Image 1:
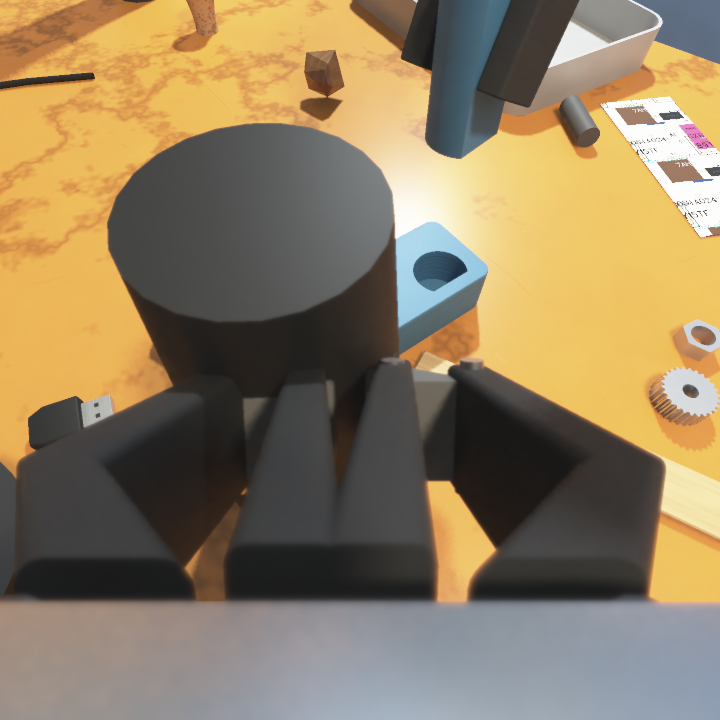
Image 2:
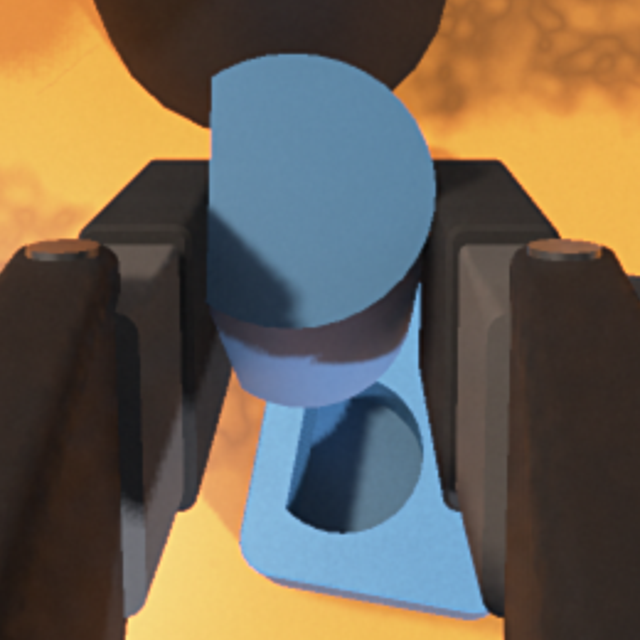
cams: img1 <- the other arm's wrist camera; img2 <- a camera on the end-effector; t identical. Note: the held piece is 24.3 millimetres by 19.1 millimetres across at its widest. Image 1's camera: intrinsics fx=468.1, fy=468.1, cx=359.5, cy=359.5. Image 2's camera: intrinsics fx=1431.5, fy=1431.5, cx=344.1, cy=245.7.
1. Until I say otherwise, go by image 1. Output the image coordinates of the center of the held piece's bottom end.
(462, 137)

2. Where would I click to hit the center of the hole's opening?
(440, 271)

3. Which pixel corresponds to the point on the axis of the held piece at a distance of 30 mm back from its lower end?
(480, 33)

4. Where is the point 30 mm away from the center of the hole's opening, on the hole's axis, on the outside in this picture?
(451, 221)

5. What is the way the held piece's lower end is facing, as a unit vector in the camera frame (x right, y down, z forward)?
[0.01, 0.57, 0.82]

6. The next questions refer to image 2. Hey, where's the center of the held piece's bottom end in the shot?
(304, 300)

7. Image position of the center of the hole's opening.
(343, 452)

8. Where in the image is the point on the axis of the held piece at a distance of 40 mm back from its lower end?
(292, 193)

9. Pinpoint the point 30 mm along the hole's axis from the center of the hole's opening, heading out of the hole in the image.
(330, 418)

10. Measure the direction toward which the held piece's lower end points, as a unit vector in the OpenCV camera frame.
[0.00, 0.26, 0.96]

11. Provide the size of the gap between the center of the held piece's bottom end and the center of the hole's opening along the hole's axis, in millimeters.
70 mm

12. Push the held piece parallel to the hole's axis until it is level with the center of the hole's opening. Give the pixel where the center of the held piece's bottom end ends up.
(341, 414)

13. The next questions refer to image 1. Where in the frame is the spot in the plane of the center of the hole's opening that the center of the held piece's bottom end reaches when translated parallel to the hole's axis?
(432, 279)

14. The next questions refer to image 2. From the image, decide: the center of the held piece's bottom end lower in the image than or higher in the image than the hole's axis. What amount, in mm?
Higher, 6 mm

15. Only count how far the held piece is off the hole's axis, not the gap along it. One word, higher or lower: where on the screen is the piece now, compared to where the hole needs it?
higher

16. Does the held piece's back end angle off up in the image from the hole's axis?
No

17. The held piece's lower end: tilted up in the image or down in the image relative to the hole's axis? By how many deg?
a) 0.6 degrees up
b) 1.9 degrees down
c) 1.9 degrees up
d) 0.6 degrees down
c

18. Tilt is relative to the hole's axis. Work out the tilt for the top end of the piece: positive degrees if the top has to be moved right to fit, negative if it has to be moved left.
-3.3°

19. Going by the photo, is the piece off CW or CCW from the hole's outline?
It's off 10.2° CCW.

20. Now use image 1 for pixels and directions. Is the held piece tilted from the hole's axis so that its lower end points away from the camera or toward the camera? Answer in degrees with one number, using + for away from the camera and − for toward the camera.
-3.2

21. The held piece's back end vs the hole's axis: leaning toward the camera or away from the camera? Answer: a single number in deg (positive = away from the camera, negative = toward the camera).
+3.2
